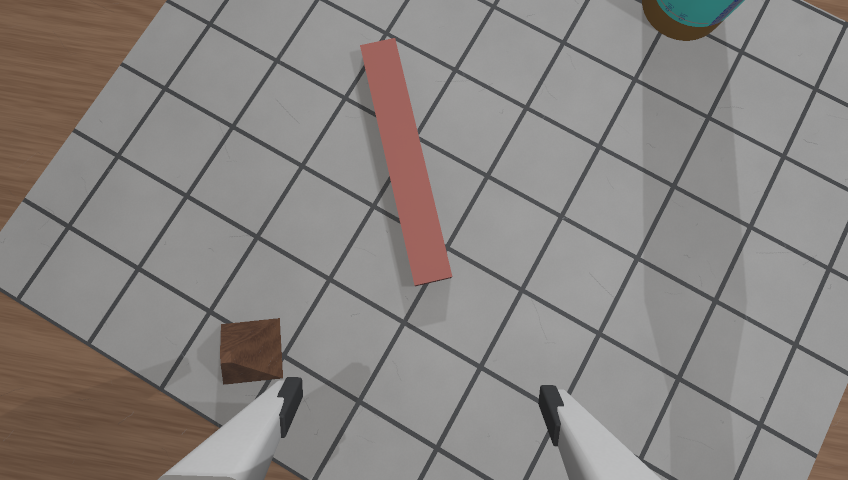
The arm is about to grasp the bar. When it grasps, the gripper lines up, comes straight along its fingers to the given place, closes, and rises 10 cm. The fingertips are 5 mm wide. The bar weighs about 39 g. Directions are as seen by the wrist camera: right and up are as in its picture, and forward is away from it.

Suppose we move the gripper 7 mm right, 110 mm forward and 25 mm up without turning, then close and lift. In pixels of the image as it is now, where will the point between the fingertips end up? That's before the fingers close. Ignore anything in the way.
(433, 283)

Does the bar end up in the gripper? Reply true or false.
false

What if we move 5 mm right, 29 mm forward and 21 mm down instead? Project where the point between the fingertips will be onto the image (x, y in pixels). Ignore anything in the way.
(433, 419)

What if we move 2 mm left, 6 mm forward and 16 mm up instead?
(415, 339)

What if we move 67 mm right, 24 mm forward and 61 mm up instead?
(594, 209)

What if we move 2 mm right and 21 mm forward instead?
(427, 372)

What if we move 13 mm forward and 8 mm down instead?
(421, 402)

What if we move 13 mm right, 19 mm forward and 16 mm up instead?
(455, 331)

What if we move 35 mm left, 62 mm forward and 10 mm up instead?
(347, 325)

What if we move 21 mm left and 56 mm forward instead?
(375, 350)
